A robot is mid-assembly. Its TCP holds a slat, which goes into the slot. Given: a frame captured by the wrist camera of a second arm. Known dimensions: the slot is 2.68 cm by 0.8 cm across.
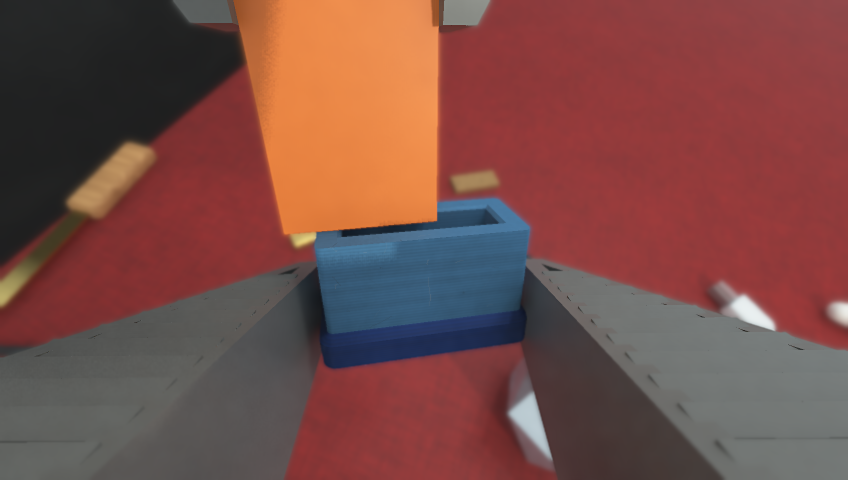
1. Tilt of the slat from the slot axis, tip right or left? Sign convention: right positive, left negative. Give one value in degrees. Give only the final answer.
0
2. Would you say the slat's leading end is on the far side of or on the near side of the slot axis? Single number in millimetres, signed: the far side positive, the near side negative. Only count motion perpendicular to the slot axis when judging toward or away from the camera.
-0.5
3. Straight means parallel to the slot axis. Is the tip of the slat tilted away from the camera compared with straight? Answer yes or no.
yes
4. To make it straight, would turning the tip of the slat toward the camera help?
Yes
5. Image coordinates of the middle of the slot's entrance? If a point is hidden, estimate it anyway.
x=419, y=219
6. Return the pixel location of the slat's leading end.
x=362, y=221
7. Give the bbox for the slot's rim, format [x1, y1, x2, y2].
[340, 205, 501, 235]
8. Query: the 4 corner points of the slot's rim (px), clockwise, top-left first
x=341, y=216, x=485, y=205, x=501, y=221, x=340, y=235
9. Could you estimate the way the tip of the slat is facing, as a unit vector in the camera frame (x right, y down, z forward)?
[0.01, 0.88, 0.48]
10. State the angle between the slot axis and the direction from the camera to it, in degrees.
67°
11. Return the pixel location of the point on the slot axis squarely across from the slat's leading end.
x=419, y=217
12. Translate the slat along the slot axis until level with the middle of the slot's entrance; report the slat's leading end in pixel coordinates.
x=362, y=222
